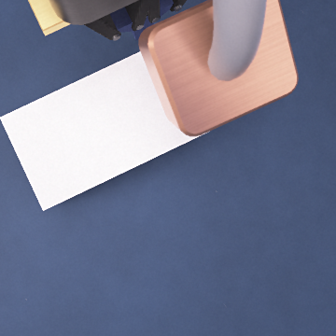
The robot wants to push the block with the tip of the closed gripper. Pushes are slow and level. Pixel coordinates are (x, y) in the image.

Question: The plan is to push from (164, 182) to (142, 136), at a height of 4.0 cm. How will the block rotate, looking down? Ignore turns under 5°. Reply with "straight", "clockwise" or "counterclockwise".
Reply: counterclockwise
